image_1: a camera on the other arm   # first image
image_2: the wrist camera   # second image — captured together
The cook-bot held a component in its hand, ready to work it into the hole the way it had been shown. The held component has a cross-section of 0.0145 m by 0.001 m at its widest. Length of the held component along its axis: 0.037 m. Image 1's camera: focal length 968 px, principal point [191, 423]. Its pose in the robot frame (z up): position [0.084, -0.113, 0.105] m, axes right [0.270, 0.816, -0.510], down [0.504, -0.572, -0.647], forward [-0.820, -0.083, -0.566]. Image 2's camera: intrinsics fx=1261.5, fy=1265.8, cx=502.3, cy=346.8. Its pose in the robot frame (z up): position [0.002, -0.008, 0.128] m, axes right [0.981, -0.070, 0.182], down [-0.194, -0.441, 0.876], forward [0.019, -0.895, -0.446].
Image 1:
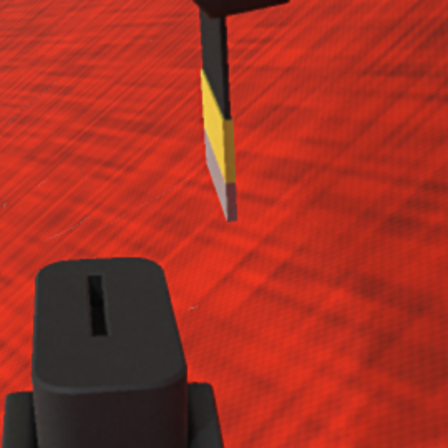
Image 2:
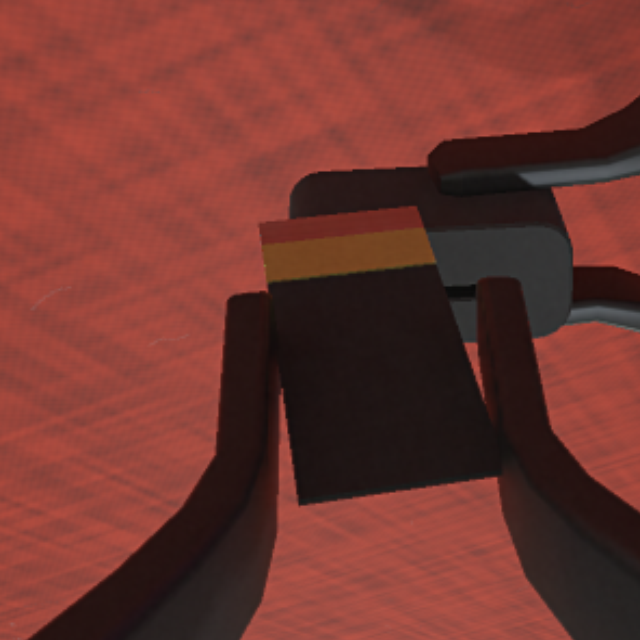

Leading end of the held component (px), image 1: [221, 190]
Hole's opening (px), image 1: [97, 301]
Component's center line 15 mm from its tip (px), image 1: [213, 39]
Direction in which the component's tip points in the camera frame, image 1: [0.07, 0.78, 0.62]
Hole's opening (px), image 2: [404, 296]
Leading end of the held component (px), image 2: [338, 218]
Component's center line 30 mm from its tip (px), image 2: [388, 420]
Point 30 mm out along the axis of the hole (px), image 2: [423, 469]
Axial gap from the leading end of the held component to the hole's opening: 9.0 mm
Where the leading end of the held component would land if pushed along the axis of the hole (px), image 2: [337, 179]
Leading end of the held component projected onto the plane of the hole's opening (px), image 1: [220, 271]

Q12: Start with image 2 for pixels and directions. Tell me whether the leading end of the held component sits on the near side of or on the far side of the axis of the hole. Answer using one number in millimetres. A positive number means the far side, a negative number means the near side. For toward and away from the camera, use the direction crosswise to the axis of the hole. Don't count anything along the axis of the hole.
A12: -13.4

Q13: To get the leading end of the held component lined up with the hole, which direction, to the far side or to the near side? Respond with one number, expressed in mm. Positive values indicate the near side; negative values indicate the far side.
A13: -13.4

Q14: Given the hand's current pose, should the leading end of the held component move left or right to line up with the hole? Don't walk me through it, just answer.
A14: Right

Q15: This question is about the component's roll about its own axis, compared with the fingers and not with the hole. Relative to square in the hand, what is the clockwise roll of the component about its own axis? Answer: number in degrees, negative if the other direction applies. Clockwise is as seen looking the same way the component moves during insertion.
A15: 0

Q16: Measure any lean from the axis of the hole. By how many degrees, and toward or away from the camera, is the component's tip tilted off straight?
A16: 4 degrees, toward the camera.

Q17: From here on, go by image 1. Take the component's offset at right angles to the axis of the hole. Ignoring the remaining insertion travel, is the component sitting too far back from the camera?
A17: Yes.

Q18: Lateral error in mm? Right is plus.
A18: 12.9 mm

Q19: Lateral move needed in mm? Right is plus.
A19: -12.9 mm
